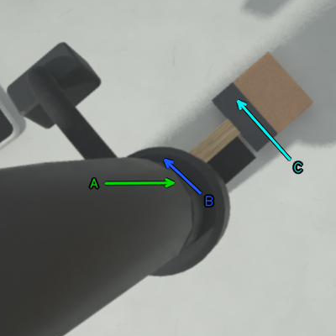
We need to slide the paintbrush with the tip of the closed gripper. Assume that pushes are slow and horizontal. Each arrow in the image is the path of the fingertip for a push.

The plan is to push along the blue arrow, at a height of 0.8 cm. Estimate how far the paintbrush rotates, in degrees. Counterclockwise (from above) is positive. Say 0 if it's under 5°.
-21
